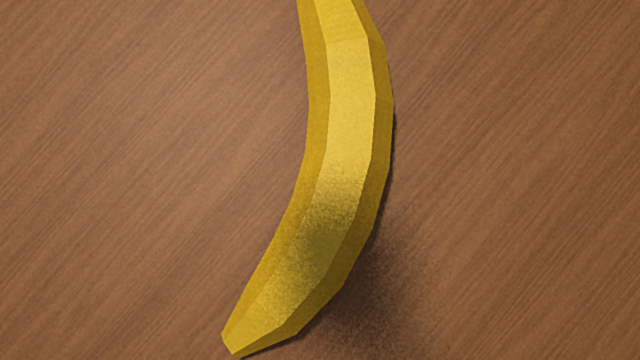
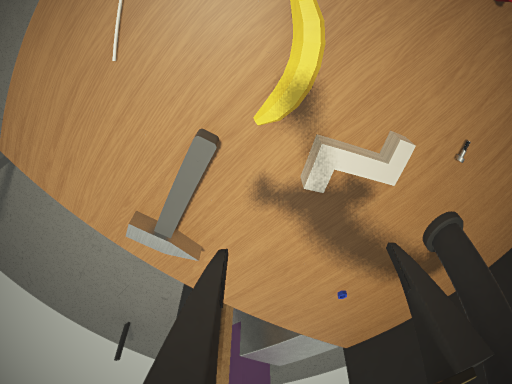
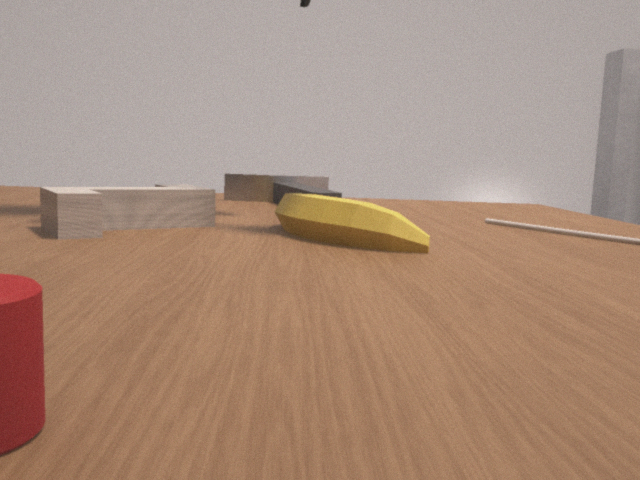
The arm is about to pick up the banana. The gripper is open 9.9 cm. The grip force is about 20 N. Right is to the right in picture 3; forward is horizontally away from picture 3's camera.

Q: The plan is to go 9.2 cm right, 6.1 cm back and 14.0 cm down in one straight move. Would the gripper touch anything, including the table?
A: No.
